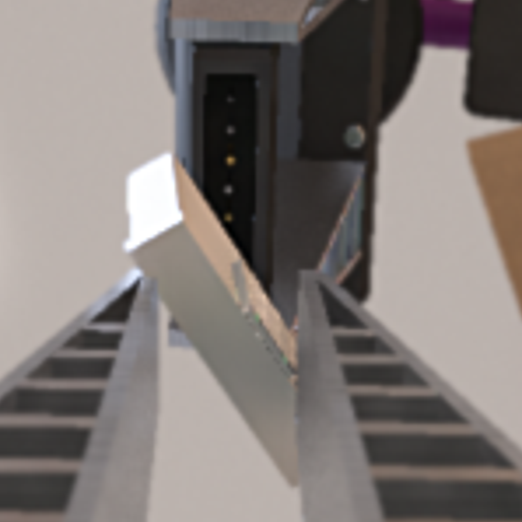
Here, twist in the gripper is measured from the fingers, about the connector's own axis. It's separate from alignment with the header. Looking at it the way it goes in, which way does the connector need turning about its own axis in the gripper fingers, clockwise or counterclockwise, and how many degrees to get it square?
31.4° clockwise

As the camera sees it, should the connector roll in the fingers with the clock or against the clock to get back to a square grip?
with the clock

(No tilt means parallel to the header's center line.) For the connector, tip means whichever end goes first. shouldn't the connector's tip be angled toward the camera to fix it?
no

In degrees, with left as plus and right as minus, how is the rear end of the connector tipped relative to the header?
-5.5°

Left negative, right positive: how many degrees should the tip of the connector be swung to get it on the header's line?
5.5°

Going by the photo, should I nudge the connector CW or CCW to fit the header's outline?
Nudge it 31.7° CW.

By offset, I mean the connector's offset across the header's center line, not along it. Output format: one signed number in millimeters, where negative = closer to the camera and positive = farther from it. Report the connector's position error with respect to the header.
7.4

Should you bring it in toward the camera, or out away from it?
In toward the camera
